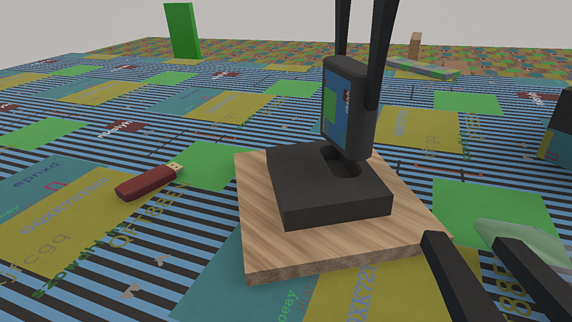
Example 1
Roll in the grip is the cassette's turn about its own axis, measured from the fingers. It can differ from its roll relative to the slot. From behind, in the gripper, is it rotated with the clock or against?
against

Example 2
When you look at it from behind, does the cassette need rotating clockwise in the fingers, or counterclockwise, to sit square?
clockwise

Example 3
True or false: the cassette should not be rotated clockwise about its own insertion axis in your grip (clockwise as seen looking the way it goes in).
False

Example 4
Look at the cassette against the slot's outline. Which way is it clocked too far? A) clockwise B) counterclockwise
B

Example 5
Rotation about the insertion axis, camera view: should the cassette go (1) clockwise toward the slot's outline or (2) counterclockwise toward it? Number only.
1

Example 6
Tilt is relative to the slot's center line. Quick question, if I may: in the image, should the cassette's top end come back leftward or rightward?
It should come back 2° leftward.

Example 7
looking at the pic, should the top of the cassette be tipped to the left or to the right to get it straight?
left

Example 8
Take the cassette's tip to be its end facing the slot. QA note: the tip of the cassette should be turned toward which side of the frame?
Right

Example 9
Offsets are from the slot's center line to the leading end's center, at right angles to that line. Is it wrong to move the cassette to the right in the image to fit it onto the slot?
Yes

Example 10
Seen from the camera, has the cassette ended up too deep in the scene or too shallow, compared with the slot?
Too shallow

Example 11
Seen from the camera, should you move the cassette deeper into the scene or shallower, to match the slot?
Deeper
